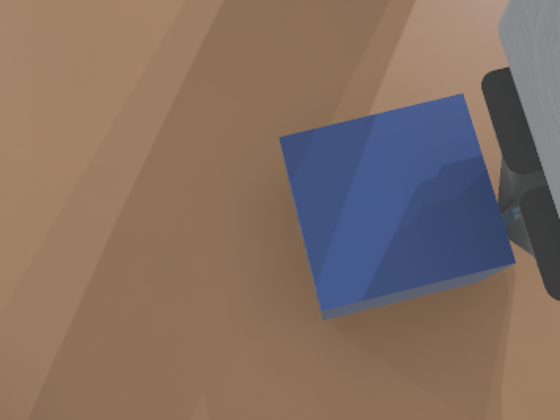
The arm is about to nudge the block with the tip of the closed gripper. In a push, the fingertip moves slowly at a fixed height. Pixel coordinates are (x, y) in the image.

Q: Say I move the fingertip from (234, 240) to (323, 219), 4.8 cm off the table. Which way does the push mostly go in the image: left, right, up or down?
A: right

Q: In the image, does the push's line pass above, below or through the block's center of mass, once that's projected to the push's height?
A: Through it

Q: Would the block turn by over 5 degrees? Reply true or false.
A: false
